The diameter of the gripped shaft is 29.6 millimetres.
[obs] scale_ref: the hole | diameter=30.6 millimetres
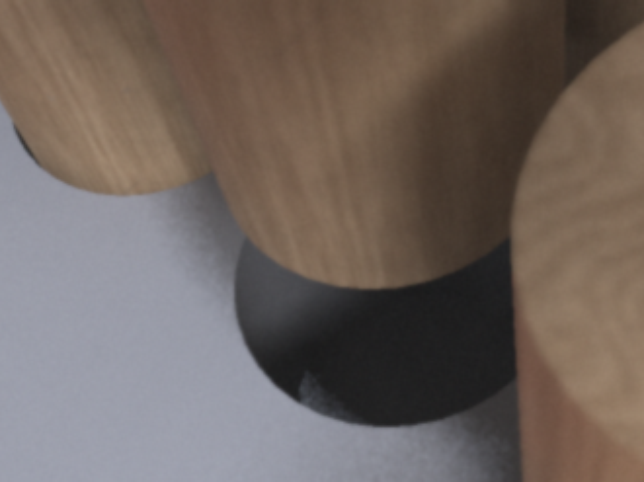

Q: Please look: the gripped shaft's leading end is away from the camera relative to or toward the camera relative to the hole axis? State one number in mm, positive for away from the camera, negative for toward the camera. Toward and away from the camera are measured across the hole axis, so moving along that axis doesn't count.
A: 7

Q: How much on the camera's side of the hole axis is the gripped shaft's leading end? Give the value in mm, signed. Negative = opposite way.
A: -7

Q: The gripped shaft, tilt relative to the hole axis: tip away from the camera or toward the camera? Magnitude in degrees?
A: 0°

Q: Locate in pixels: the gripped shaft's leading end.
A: [385, 136]

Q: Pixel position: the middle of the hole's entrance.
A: [395, 274]

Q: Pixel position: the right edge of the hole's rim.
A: [562, 237]

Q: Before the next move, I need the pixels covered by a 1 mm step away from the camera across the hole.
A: 9.5

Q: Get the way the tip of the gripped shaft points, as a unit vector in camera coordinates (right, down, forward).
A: [0.23, 0.35, 0.91]

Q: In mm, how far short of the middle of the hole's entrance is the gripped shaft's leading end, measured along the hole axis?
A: 12 mm

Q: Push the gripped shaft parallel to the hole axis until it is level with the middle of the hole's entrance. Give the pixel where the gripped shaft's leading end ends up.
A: [398, 207]
